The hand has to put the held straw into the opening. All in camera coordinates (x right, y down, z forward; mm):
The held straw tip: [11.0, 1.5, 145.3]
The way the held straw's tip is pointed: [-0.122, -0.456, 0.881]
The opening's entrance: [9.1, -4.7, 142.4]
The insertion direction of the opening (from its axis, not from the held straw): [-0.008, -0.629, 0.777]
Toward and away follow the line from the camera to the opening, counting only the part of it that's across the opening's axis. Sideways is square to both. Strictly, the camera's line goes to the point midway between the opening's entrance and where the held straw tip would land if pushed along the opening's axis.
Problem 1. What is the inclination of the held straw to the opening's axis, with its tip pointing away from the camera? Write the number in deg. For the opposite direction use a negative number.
11
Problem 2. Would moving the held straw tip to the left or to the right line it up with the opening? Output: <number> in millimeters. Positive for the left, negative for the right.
1
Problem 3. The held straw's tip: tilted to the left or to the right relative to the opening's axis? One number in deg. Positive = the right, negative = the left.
-8
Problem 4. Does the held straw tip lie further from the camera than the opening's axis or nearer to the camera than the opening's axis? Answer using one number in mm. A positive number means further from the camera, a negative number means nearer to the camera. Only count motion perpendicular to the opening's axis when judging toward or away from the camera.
7
